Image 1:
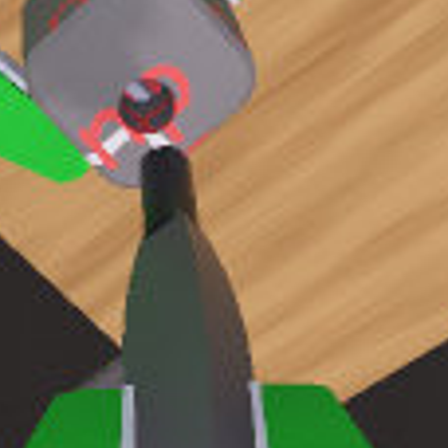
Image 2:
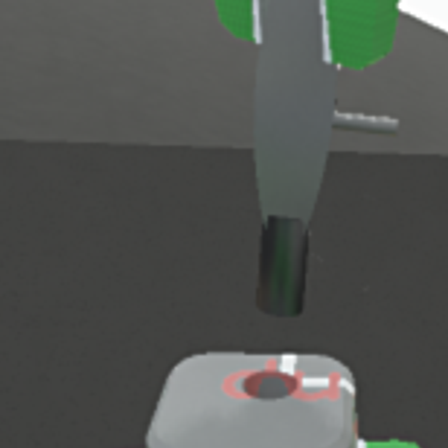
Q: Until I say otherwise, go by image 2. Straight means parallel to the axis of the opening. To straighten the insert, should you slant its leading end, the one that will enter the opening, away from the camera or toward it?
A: away
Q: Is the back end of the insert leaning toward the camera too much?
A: No
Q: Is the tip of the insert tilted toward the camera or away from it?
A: toward
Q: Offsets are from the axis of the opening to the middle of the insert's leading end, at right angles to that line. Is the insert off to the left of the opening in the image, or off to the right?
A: It's off to the right.
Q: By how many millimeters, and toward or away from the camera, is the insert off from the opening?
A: 3 mm away from the camera.
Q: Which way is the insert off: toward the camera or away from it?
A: Away from the camera, 3 mm.
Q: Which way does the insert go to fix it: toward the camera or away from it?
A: Toward the camera, 3 mm.
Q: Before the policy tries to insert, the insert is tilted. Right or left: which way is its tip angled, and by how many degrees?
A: Left, 9 degrees
